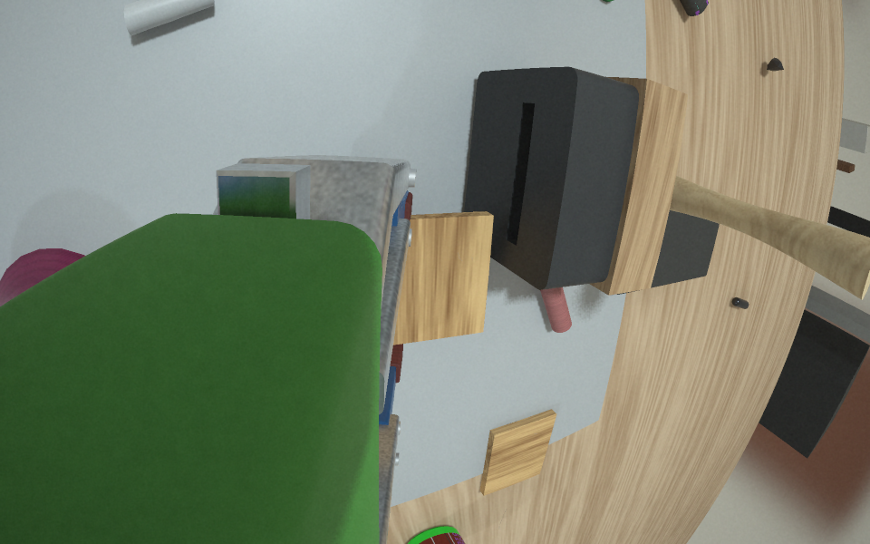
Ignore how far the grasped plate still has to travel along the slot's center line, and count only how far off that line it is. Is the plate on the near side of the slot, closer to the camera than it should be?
No
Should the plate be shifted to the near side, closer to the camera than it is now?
Yes
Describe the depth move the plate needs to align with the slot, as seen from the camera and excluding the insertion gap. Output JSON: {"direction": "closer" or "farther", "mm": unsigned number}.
{"direction": "closer", "mm": 21.6}
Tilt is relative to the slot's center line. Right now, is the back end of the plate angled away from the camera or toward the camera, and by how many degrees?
Away from the camera, 6 degrees
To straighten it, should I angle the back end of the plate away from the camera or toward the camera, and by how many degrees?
Toward the camera, 6 degrees
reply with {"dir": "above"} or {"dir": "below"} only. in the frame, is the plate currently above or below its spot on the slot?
{"dir": "below"}
